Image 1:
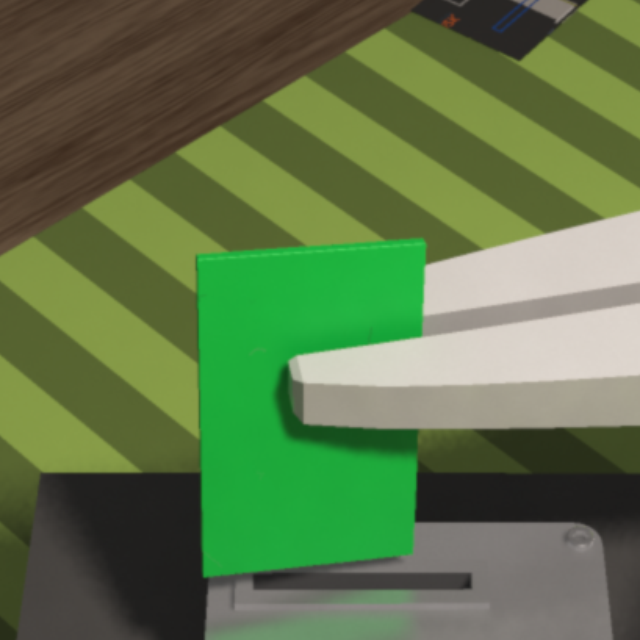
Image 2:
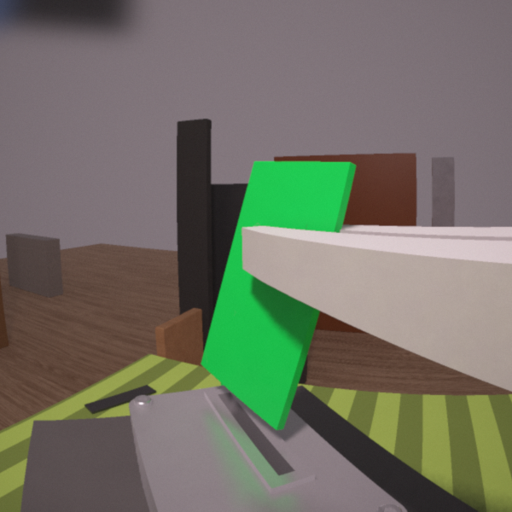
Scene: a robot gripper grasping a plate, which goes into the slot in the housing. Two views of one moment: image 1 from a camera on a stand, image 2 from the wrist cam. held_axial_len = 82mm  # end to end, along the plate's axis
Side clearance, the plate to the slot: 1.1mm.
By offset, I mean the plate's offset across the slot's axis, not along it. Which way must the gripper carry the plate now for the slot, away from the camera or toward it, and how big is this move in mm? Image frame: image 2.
Toward the camera, 11.8 mm.

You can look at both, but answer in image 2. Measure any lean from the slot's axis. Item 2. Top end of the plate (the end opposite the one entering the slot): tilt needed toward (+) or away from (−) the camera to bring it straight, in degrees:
5.3°

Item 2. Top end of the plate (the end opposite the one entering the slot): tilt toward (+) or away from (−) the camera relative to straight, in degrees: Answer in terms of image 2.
-5.3°

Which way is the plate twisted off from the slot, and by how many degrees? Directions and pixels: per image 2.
Counterclockwise, 11.1°

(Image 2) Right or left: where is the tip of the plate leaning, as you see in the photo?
left

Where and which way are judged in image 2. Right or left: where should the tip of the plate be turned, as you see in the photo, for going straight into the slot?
right

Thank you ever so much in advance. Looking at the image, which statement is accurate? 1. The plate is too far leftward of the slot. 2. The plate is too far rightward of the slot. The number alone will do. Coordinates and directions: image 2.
1

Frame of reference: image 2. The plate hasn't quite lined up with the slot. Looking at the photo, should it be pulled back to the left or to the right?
It should be pulled back to the right.
